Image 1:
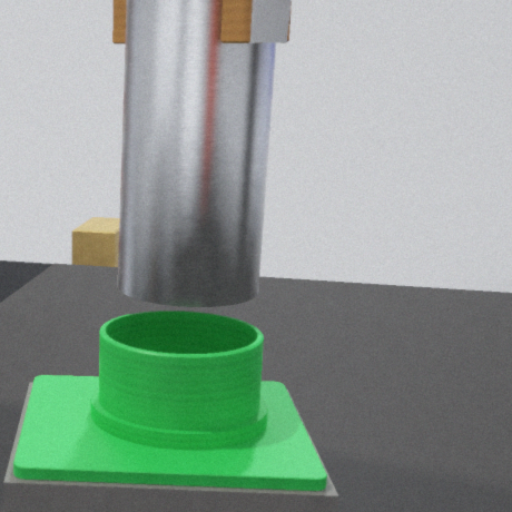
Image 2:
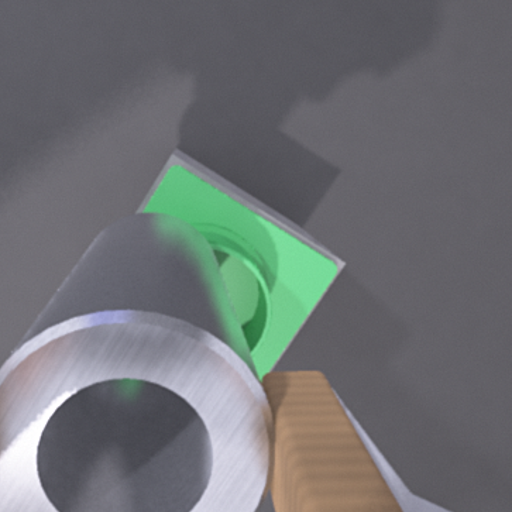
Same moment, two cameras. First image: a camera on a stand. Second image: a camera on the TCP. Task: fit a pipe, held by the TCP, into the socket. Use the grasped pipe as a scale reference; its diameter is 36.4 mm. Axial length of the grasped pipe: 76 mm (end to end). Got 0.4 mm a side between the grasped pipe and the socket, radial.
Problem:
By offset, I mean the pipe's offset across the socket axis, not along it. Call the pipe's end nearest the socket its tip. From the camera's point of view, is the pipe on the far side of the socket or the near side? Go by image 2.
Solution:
The near side
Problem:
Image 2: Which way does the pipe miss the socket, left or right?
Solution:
left
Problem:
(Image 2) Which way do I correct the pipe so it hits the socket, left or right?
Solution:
right
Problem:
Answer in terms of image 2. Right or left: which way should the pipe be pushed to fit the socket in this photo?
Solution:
It should be pushed to the right.
